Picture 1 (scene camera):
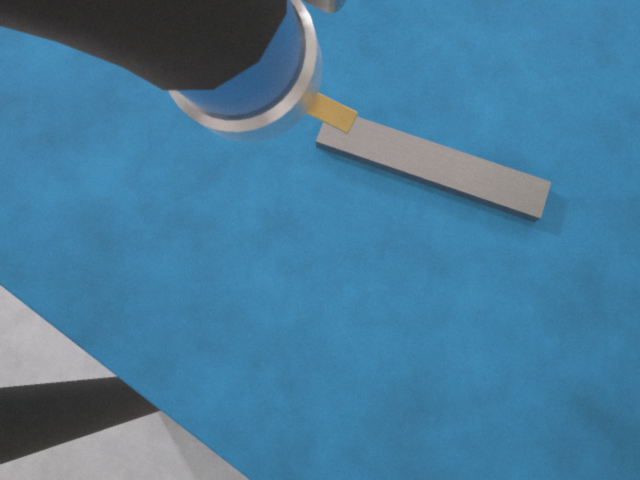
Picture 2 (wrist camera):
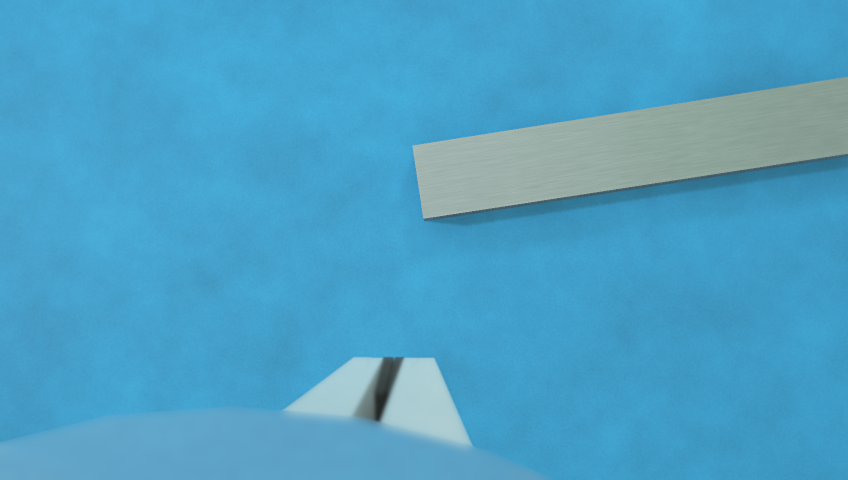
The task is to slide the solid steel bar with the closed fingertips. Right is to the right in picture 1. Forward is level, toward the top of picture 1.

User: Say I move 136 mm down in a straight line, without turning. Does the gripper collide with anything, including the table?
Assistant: No
